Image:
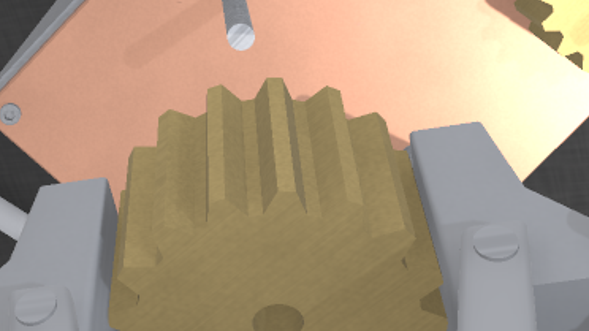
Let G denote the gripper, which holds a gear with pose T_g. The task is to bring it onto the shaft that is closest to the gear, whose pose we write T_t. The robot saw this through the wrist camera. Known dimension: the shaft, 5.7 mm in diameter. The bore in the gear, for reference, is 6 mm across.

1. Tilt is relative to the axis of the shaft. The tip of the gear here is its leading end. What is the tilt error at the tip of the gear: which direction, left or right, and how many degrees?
Right, 4°
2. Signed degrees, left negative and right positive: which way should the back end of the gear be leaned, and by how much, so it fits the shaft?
+4°
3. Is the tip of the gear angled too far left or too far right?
Too far right
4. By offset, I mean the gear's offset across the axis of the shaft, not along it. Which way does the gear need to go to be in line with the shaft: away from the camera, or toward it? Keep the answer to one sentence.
It needs to go toward the camera.
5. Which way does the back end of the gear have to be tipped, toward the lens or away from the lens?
Toward the lens
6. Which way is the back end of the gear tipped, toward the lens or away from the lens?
Away from the lens
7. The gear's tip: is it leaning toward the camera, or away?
toward
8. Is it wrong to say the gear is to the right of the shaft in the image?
Yes
